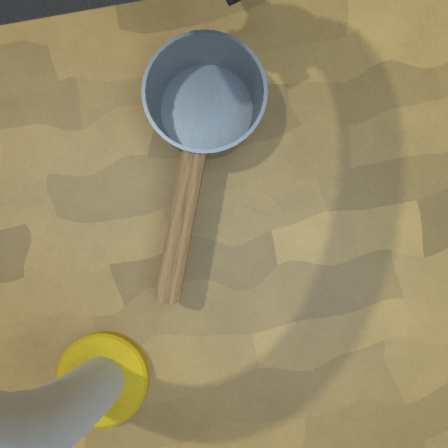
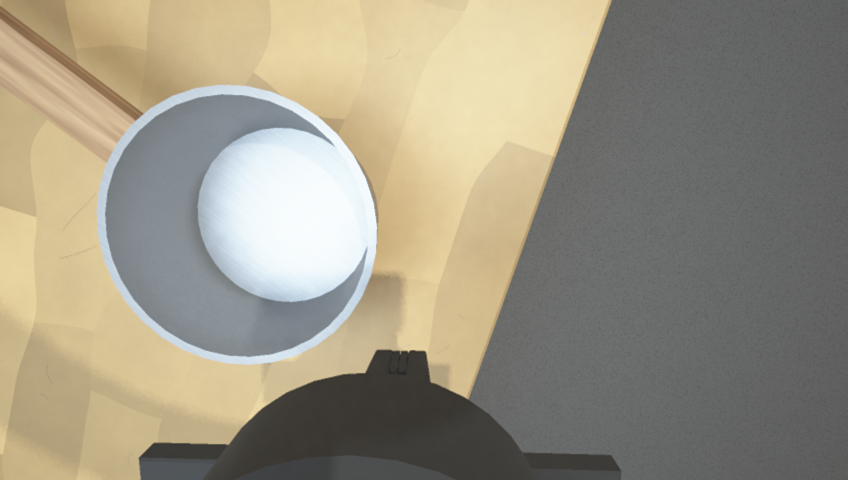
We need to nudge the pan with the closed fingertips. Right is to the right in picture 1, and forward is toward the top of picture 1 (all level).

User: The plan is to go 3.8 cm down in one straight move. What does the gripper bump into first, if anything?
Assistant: Nothing
